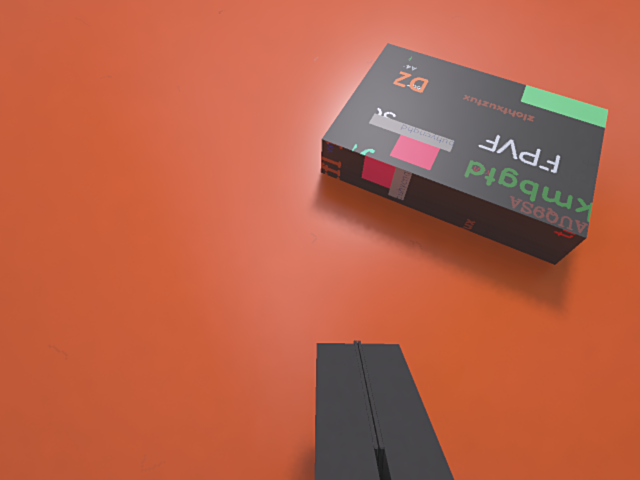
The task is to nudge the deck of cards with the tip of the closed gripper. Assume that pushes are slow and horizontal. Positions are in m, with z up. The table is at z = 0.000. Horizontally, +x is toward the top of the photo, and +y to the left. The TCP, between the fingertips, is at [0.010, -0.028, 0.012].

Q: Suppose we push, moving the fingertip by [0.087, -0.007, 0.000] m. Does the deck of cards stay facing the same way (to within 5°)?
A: No.

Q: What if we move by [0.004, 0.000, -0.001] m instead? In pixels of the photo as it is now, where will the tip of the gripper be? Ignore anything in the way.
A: [353, 369]

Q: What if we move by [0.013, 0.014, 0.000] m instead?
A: [299, 332]

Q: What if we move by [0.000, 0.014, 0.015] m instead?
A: [292, 369]

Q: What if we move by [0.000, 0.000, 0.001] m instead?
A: [355, 384]
